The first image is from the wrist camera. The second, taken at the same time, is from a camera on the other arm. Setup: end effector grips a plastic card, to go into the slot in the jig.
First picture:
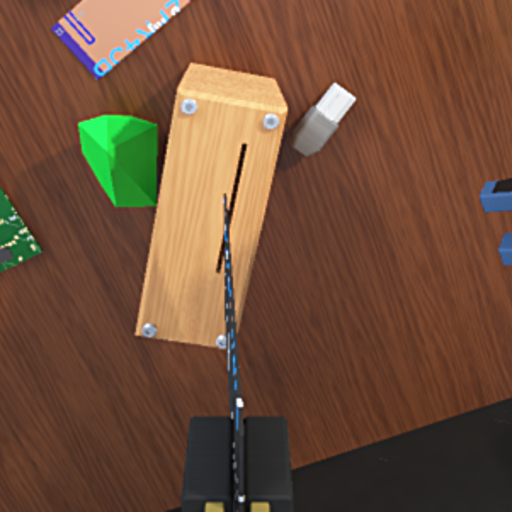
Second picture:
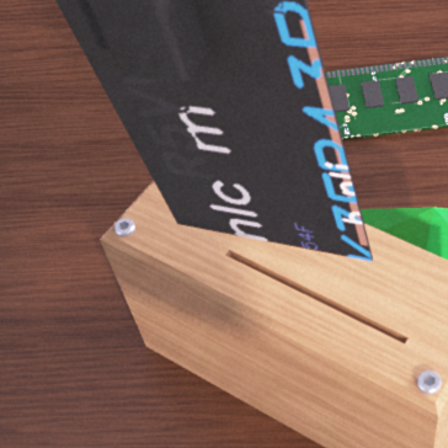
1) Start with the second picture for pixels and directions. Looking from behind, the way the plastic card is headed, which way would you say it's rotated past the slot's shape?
Counterclockwise.
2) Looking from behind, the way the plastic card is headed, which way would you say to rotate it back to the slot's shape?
Clockwise.
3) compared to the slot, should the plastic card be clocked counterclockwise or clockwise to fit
clockwise
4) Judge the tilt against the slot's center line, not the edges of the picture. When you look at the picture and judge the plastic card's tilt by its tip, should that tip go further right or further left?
The tip should go further left.
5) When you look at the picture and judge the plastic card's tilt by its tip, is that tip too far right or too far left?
The tip is too far right.
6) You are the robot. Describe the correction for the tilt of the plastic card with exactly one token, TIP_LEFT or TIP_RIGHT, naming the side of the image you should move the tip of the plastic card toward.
TIP_LEFT
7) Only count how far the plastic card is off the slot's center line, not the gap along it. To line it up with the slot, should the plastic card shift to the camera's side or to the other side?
the camera's side
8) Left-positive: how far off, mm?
8.8 mm
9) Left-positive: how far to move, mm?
-8.8 mm
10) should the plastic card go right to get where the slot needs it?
yes
